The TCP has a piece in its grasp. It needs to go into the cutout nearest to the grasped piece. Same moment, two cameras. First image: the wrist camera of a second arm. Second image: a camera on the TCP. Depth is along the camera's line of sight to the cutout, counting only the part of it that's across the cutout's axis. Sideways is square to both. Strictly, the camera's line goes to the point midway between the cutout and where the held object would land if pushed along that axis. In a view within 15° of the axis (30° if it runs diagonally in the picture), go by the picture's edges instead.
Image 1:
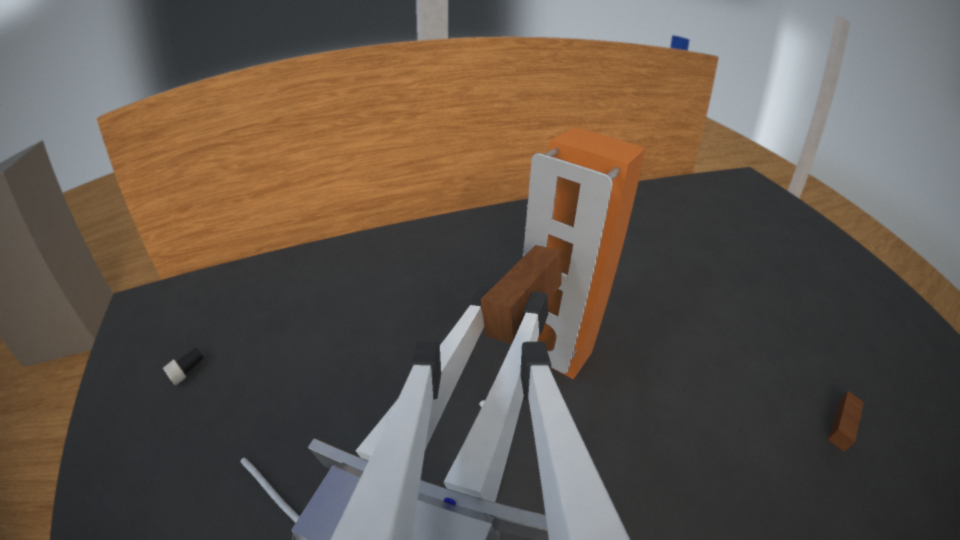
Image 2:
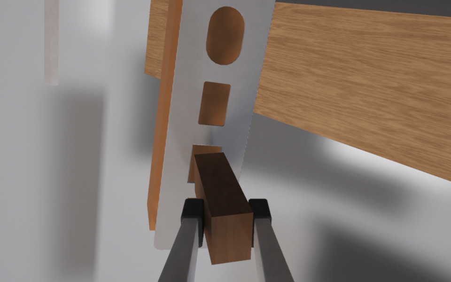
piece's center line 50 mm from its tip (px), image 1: (512, 305)
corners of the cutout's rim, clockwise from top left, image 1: (547, 234), (572, 244), (567, 276), (543, 265)

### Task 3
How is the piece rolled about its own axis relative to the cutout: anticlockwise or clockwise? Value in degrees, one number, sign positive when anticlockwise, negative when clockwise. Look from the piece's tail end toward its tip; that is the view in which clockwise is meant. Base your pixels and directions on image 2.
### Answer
10

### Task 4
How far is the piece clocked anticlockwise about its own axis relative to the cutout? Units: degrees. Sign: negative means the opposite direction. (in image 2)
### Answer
10

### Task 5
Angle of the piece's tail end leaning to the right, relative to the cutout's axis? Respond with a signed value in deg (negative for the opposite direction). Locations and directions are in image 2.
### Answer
-4

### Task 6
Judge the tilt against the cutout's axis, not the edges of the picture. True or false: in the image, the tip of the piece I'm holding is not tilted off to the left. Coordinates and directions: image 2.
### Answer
True
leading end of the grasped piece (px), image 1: (548, 264)
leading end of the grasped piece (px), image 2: (209, 172)
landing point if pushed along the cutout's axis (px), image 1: (557, 256)
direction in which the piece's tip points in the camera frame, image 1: [0.54, -0.49, 0.68]
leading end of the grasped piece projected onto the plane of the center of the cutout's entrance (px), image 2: (204, 164)
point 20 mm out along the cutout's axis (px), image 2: (211, 177)
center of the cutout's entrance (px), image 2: (204, 164)
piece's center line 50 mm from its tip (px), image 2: (224, 217)
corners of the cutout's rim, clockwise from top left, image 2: (193, 144), (221, 146), (215, 183), (187, 182)

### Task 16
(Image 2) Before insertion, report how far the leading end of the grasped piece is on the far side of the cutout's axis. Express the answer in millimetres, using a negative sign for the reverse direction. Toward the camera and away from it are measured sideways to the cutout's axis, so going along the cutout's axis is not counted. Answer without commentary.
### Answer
-0.3
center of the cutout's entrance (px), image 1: (557, 255)
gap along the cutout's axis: 12.7 mm
